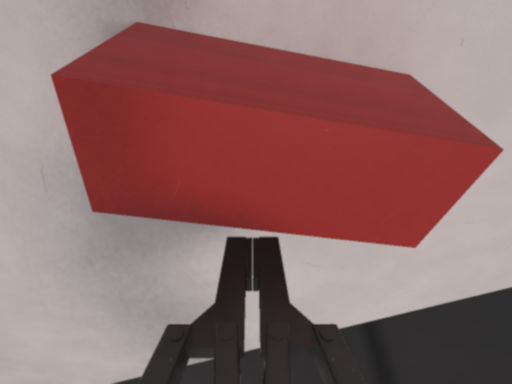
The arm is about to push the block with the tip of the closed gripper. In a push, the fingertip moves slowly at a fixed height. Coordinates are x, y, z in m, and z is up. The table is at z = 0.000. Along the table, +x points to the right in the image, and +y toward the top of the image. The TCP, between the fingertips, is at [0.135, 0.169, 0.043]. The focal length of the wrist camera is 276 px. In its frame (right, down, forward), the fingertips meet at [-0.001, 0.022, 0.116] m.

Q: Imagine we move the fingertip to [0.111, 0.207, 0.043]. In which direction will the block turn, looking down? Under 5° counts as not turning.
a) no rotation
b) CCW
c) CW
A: c
